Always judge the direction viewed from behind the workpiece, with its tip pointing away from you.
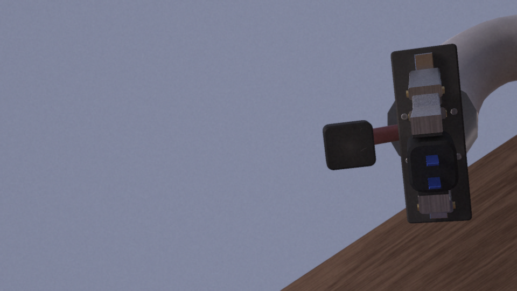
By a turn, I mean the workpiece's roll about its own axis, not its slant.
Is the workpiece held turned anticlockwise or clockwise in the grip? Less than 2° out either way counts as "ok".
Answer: ok
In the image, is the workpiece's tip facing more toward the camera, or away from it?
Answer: Toward
